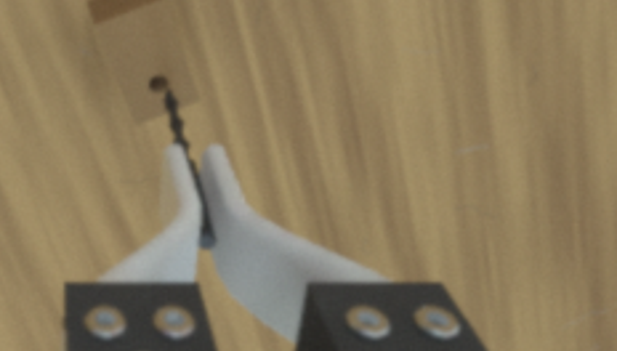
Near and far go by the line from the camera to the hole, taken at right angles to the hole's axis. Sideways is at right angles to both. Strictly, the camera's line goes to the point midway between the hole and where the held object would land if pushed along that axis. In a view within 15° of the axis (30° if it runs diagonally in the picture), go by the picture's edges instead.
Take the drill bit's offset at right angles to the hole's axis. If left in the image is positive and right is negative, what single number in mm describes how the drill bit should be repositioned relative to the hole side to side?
+1.3 mm
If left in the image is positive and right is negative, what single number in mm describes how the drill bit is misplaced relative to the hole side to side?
-1.3 mm
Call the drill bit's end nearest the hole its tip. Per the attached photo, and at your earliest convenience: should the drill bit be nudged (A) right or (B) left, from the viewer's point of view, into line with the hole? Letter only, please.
B
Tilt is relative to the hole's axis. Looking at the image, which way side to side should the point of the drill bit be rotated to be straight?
Left
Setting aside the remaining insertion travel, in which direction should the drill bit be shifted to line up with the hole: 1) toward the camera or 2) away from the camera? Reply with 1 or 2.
1
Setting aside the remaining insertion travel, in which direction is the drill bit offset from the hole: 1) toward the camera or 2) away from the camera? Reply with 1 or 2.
2
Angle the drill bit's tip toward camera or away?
toward
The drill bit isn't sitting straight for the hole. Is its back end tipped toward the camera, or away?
Toward
